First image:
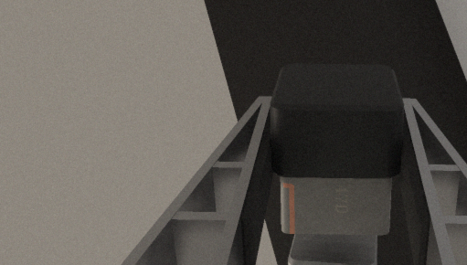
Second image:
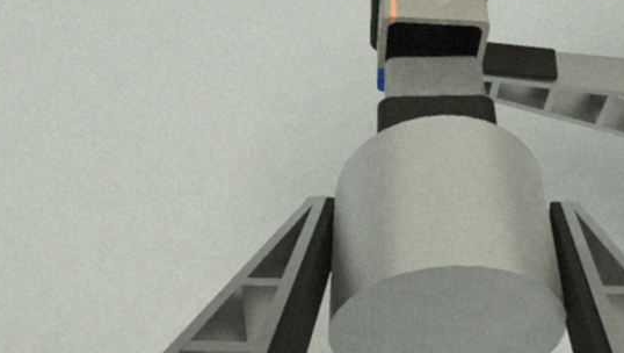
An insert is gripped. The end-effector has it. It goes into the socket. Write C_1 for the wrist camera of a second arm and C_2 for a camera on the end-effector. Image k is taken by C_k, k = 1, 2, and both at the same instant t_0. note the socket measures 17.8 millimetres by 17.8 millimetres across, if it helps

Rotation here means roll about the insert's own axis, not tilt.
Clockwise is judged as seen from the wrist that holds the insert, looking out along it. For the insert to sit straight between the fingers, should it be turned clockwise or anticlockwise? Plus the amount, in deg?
2° anticlockwise
